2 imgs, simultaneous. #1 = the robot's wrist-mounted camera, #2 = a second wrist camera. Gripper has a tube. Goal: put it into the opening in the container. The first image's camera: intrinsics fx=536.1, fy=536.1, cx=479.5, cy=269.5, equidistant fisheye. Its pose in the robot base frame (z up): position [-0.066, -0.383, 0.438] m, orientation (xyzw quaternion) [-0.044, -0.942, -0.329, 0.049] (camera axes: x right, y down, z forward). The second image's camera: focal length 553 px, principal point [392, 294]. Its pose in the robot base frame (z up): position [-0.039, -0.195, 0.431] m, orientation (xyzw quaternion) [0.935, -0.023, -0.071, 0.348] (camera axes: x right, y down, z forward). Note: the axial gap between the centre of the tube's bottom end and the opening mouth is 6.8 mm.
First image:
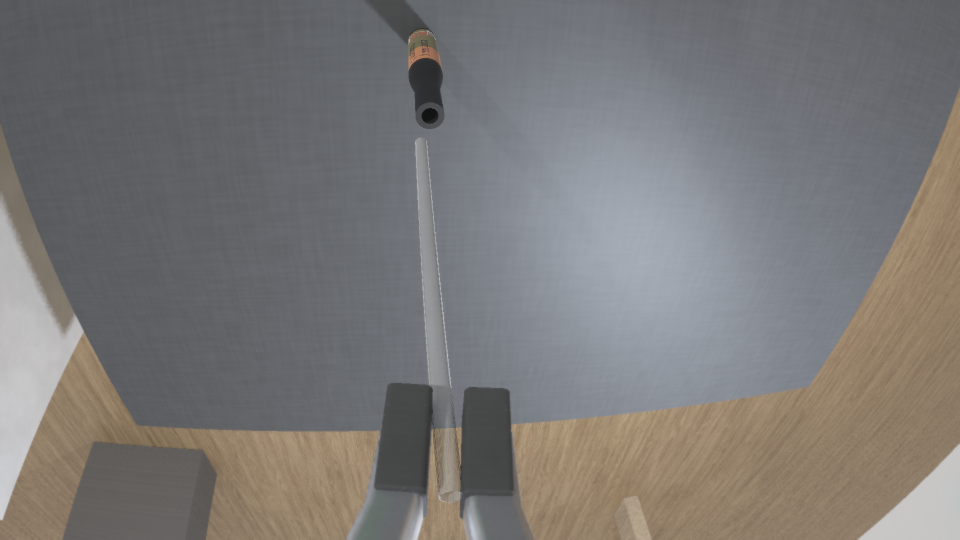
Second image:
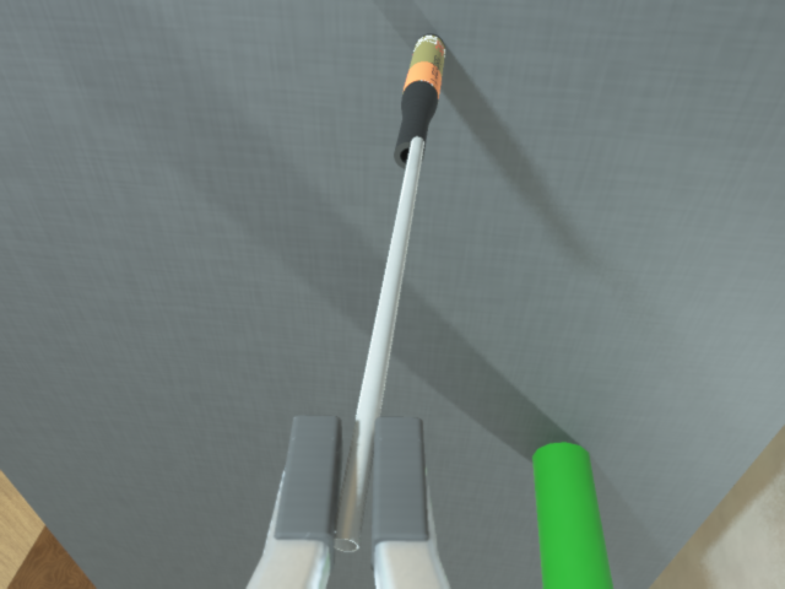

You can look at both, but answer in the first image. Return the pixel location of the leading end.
[421, 142]
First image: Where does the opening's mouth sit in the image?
[430, 115]
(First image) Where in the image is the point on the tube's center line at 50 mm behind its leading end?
[425, 204]
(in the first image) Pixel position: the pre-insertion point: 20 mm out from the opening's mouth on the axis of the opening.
[432, 134]
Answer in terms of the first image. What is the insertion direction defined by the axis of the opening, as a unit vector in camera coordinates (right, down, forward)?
[-0.12, -0.62, 0.78]
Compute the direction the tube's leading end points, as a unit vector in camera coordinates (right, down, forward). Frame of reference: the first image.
[-0.12, -0.62, 0.78]
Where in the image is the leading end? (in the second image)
[417, 143]
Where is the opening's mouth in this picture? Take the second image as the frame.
[408, 156]
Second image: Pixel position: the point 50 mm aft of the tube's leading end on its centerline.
[405, 213]
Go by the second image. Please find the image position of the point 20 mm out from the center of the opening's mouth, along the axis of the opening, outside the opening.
[403, 180]
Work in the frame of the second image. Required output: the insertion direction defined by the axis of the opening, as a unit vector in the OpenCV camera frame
[0.12, -0.65, 0.75]
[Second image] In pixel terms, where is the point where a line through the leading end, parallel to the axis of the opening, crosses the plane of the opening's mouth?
[419, 135]
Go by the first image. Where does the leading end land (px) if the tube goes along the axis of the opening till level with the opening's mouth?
[420, 136]
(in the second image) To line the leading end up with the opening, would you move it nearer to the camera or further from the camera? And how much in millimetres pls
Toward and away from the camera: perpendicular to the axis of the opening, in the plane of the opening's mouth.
further, 10 mm
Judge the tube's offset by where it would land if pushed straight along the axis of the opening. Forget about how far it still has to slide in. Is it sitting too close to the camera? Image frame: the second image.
Yes
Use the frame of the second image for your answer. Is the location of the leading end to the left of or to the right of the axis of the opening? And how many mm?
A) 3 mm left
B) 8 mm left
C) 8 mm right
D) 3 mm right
D
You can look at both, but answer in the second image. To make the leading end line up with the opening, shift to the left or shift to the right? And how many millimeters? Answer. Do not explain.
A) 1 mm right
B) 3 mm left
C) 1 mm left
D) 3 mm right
B
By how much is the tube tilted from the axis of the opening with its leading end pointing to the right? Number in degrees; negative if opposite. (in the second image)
0
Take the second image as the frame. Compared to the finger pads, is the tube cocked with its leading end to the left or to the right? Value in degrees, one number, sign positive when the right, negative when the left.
7
